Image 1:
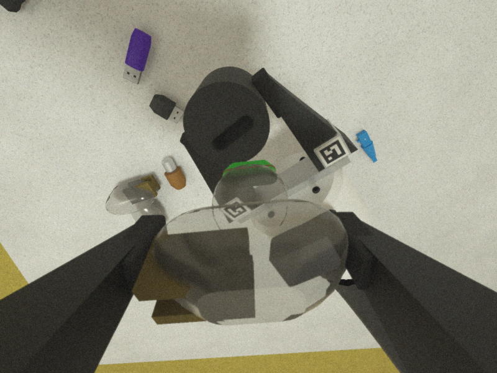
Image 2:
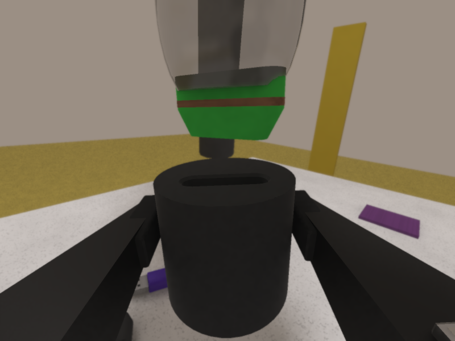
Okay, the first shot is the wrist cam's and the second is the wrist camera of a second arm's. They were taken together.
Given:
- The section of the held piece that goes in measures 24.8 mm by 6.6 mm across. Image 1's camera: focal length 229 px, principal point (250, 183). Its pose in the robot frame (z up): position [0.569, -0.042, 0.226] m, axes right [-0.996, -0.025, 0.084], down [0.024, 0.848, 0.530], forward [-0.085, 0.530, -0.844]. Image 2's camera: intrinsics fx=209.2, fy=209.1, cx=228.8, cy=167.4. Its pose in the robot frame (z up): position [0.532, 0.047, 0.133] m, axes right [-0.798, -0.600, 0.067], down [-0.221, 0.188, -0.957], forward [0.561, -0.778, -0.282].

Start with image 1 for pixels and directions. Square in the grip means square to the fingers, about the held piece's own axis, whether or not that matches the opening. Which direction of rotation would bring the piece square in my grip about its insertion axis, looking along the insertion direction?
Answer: Clockwise
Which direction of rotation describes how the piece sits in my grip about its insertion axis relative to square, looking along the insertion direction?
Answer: Counterclockwise
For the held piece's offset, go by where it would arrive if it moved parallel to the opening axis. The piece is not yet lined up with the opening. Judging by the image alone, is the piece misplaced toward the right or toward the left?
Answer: Toward the right
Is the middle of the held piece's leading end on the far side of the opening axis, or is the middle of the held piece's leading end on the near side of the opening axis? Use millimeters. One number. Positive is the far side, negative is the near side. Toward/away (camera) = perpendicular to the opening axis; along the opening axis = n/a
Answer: 9
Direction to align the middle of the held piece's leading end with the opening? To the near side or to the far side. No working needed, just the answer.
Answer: near side
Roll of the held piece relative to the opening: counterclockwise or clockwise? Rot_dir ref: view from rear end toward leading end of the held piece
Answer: clockwise
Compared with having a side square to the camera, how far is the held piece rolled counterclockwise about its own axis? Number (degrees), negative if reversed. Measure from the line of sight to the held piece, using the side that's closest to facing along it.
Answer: 6
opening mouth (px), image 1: (232, 134)
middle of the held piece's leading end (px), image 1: (249, 165)
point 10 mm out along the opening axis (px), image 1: (231, 143)
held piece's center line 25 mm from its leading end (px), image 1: (249, 197)
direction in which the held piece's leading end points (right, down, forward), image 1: [-0.02, -0.58, 0.81]
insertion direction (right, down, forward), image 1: [-0.02, -0.58, 0.81]
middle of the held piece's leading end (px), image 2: (226, 136)
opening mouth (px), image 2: (225, 179)
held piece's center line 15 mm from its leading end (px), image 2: (224, 62)
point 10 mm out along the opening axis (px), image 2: (224, 146)
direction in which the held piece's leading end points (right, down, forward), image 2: [0.02, 0.96, 0.29]
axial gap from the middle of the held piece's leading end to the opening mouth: 15 mm
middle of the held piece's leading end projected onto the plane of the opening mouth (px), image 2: (228, 197)
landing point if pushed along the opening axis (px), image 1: (248, 151)
